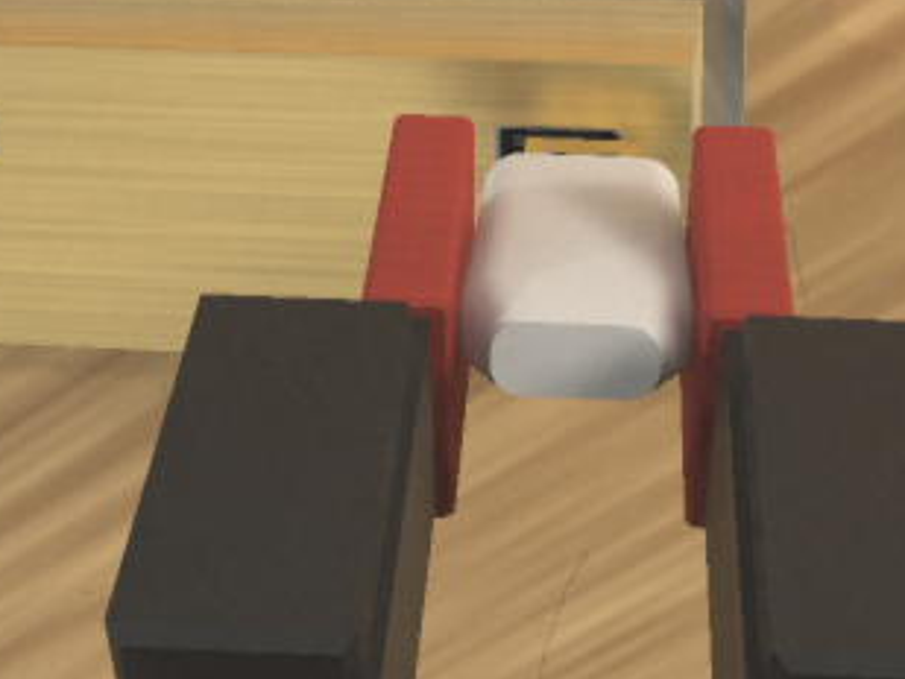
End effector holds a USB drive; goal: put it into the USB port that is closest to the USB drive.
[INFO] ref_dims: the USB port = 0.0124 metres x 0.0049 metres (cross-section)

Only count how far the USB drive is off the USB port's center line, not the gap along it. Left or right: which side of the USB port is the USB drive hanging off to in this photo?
right

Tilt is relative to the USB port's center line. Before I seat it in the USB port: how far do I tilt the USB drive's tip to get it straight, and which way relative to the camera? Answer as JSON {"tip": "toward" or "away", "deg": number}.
{"tip": "toward", "deg": 6}

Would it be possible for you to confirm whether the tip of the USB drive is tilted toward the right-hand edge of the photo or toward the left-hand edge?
It is tilted toward the left-hand edge.

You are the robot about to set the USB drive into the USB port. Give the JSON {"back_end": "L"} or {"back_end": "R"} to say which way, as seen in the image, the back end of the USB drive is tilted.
{"back_end": "R"}

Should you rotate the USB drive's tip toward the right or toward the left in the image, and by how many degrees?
Toward the right, 4°
